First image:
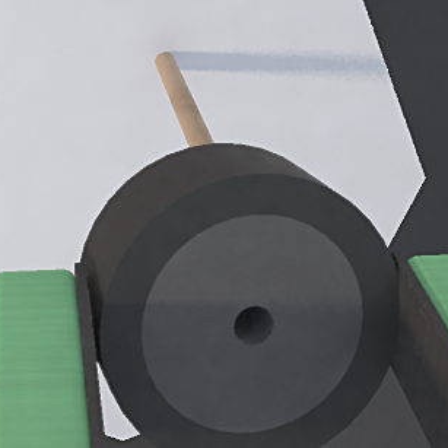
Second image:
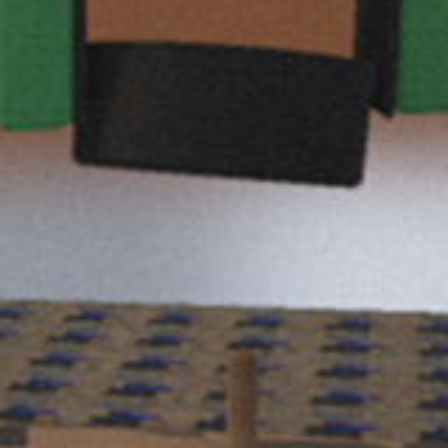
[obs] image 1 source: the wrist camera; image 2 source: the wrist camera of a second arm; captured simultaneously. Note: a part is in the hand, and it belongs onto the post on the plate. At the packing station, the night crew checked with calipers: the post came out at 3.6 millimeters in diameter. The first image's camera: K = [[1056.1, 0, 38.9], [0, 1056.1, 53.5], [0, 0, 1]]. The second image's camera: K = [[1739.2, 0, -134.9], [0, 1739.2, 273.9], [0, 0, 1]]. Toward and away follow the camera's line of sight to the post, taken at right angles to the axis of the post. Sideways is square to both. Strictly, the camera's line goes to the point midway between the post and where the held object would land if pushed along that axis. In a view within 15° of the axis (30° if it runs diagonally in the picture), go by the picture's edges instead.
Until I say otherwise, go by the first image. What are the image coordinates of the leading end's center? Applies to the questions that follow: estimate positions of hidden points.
(213, 277)
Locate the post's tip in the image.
(216, 178)
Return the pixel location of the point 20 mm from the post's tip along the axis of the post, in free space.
(247, 249)
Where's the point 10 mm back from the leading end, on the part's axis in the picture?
(242, 311)
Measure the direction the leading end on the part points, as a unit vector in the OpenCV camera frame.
[-0.15, -0.16, 0.98]
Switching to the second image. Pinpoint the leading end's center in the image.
(214, 176)
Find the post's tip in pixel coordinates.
(243, 351)
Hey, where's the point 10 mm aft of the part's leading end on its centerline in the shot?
(222, 87)
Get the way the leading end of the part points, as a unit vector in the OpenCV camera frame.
[-0.09, 0.99, 0.06]
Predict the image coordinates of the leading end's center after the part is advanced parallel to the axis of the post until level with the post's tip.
(213, 359)
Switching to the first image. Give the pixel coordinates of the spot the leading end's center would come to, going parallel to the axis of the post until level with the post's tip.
(185, 198)
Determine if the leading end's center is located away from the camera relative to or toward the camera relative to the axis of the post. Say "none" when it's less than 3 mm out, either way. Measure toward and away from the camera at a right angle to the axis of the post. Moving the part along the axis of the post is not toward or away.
none
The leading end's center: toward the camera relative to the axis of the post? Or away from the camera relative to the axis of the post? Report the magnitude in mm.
1.2 mm away
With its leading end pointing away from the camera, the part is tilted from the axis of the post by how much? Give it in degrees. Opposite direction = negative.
5
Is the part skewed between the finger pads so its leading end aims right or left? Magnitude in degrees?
7 degrees left
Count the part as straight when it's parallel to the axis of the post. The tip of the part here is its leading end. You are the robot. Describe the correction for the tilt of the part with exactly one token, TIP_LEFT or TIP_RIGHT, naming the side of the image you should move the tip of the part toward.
TIP_RIGHT
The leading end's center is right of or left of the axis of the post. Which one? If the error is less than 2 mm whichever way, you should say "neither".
left
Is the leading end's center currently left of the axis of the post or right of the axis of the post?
left
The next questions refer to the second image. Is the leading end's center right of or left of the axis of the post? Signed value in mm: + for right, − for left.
-3.4
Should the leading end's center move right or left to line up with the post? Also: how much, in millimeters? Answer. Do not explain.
3.4 mm right
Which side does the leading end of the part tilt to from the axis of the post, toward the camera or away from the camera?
toward
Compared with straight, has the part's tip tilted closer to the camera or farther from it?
Closer to the camera.
